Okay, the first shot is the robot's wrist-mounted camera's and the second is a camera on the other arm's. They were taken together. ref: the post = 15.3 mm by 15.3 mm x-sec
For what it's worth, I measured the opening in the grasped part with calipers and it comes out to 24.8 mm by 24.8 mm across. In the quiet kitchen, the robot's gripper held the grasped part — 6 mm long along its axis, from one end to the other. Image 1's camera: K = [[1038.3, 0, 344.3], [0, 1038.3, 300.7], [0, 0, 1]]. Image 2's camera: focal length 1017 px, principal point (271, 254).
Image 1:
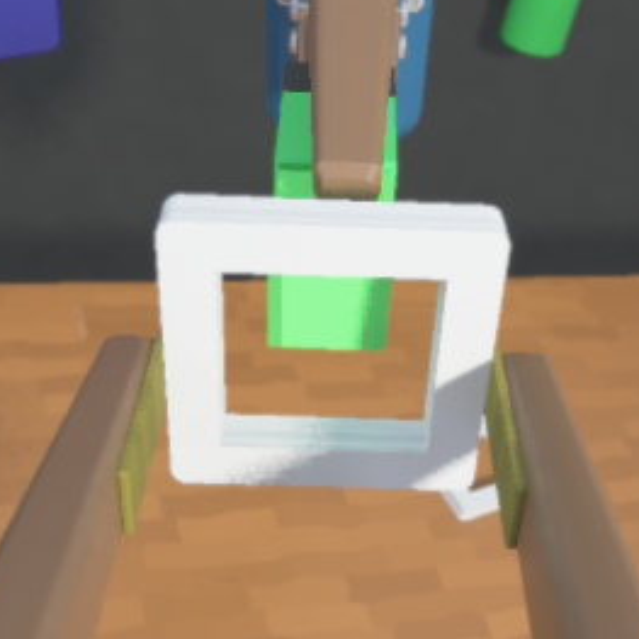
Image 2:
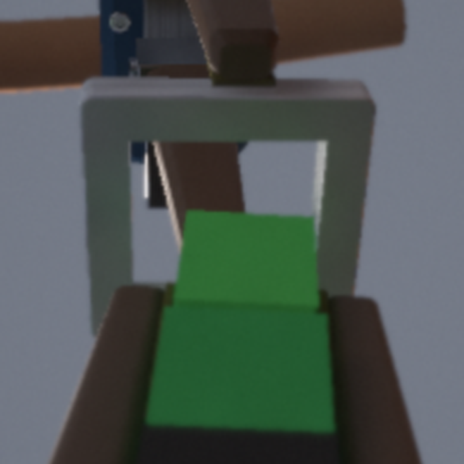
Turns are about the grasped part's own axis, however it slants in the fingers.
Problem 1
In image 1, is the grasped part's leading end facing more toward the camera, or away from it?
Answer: Away
